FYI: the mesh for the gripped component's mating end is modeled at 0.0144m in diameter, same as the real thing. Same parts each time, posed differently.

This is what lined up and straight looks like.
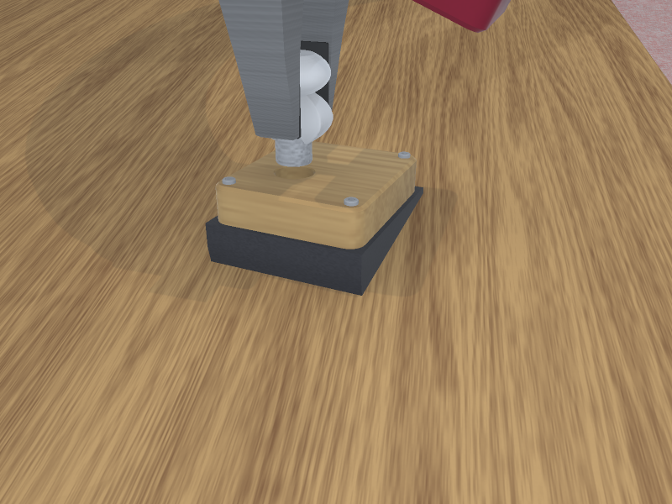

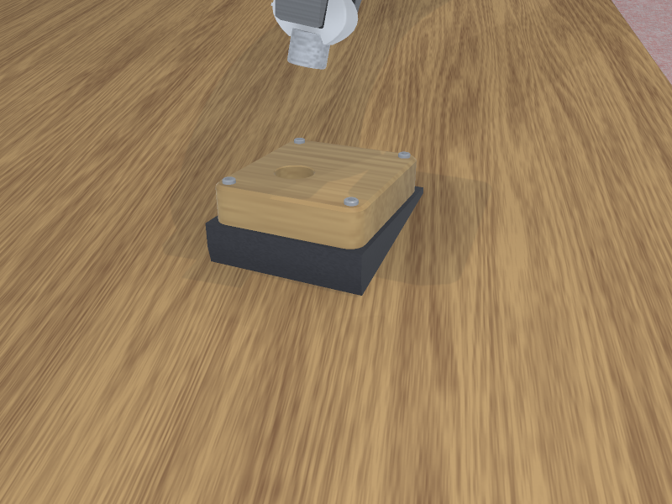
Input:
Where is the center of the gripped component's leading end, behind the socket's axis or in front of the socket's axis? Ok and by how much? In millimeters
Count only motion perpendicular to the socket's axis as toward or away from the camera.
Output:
2.1 mm in front
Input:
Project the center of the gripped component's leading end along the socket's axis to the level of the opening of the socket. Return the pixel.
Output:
(308,173)
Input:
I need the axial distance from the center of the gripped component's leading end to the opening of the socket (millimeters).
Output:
41.7

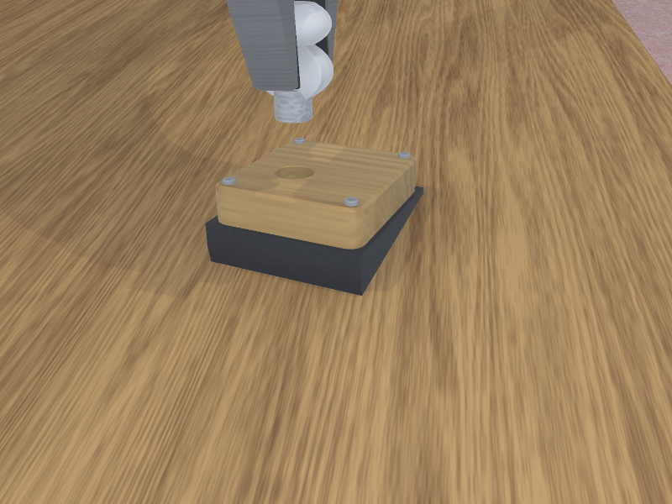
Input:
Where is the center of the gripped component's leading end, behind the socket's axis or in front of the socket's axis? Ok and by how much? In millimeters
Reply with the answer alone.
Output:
0.1 mm in front
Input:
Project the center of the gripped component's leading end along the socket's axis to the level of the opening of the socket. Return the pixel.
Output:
(294,172)
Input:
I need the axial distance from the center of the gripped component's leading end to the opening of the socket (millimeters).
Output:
21.6

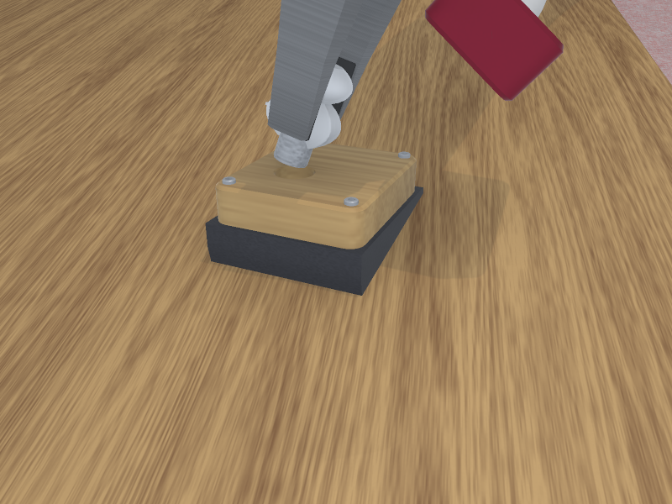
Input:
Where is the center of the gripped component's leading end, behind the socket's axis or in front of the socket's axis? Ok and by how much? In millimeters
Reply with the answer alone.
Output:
6.8 mm behind
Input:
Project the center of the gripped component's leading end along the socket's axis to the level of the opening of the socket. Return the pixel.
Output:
(290,166)
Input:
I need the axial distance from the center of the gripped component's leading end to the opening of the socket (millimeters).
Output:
2.4

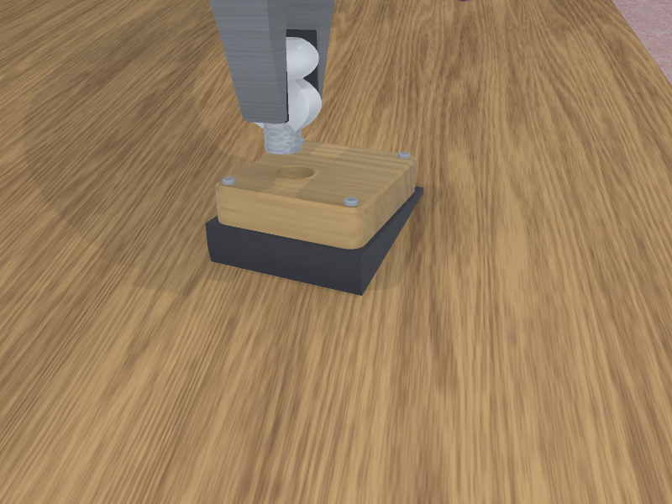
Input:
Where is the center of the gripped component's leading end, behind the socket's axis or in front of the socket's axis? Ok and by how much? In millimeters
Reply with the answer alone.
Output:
0.5 mm in front
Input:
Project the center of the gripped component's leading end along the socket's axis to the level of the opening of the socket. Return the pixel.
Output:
(284,172)
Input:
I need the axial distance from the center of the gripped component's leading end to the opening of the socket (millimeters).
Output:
9.2

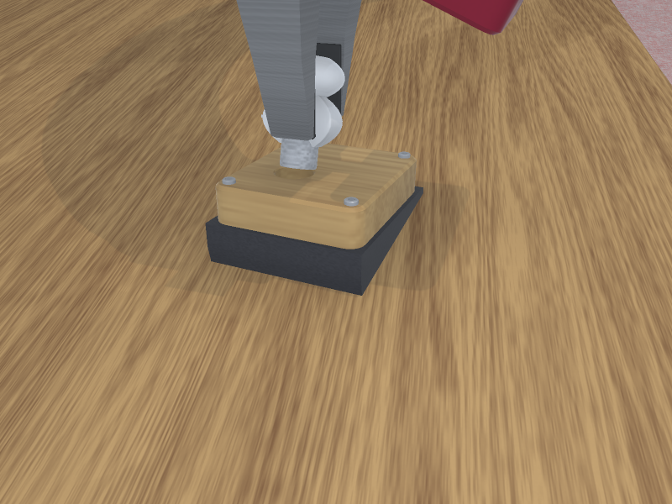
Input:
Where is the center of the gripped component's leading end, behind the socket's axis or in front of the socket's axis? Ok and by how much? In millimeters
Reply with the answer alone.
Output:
6.2 mm in front
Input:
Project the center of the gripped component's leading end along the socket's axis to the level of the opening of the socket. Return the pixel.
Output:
(298,177)
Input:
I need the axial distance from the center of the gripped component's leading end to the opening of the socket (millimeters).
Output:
4.0

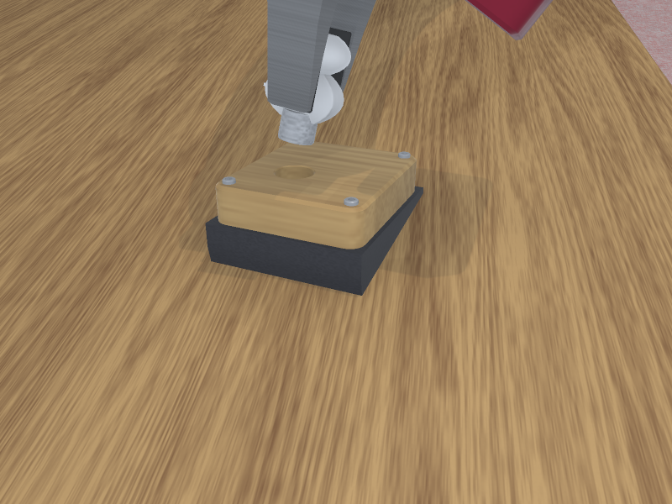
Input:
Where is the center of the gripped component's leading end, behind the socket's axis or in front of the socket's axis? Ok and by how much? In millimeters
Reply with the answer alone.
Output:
2.4 mm behind
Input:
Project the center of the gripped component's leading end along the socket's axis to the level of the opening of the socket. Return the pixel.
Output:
(296,170)
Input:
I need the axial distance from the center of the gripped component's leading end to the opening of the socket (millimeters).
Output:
12.2

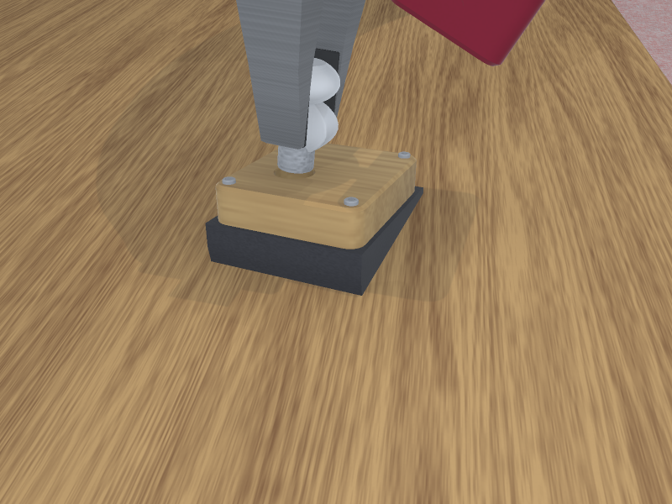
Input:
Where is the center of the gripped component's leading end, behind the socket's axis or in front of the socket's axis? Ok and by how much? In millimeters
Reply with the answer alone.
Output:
0.3 mm in front
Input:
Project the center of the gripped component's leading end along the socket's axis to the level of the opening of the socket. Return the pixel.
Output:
(295,172)
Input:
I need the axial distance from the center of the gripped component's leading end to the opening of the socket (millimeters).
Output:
2.1
